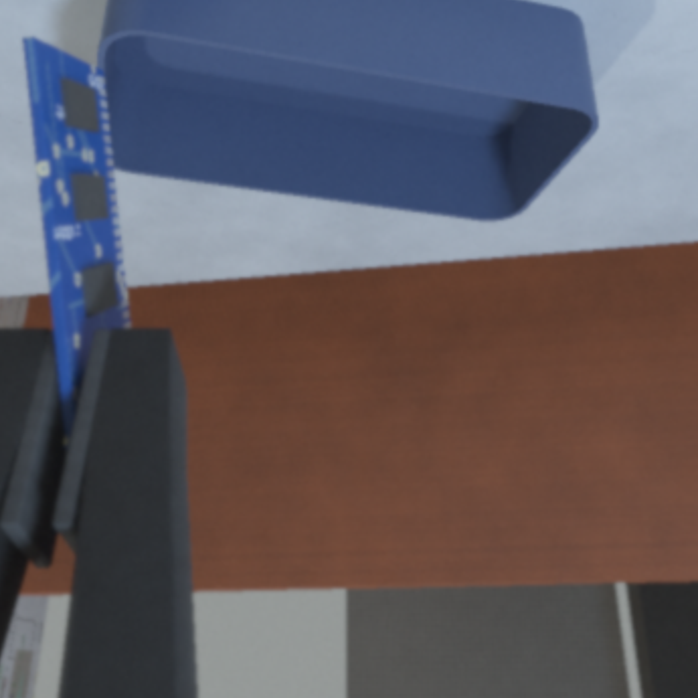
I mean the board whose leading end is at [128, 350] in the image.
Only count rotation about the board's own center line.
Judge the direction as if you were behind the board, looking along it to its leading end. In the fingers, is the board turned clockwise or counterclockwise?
counterclockwise

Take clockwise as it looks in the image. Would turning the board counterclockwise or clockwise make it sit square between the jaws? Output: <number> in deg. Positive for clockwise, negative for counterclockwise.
6

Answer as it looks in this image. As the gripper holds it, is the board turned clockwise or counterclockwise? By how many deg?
6° counterclockwise

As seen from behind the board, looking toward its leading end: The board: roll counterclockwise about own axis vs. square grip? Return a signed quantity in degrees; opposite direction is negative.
6
